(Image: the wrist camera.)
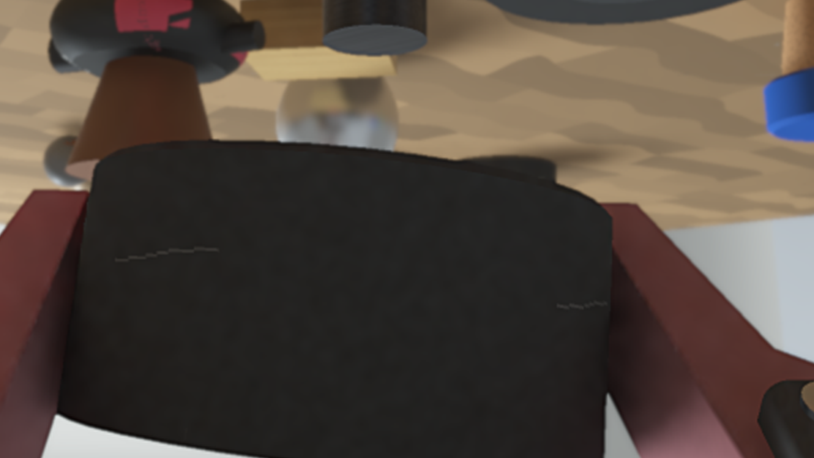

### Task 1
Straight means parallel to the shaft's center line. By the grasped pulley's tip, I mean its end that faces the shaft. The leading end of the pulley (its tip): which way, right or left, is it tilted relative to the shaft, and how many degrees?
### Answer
Right, 5°

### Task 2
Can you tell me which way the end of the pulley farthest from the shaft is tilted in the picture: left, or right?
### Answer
Left

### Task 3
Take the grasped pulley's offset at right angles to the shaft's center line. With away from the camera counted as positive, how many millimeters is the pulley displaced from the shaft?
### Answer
2 mm

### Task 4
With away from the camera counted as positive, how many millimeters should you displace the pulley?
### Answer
-2 mm

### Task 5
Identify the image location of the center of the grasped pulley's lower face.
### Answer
x=348, y=194

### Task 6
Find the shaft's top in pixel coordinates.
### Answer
x=374, y=41

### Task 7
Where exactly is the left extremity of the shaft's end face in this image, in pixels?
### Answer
x=322, y=41

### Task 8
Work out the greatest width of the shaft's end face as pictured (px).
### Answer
105 px

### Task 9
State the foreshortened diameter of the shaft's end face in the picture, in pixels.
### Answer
32 px

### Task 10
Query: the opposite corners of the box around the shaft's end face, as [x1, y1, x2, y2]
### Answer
[322, 24, 427, 56]

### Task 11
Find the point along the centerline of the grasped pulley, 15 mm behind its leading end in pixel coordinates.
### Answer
x=331, y=376

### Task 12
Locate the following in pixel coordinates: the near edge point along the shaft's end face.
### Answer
x=375, y=24

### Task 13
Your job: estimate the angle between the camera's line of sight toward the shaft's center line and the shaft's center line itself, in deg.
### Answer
72°

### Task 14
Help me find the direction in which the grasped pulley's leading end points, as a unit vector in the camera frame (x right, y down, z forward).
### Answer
[0.11, -0.97, 0.23]

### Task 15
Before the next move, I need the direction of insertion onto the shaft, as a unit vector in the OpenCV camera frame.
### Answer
[0.02, -0.97, 0.24]

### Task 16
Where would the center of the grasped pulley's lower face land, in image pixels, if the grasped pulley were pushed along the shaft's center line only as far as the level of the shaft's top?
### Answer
x=349, y=48

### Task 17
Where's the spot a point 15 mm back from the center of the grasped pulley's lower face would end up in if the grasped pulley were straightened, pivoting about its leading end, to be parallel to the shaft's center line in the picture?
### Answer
x=347, y=377

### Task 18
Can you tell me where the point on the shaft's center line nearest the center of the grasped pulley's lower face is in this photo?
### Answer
x=374, y=190

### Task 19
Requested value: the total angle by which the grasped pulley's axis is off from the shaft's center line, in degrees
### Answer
5°
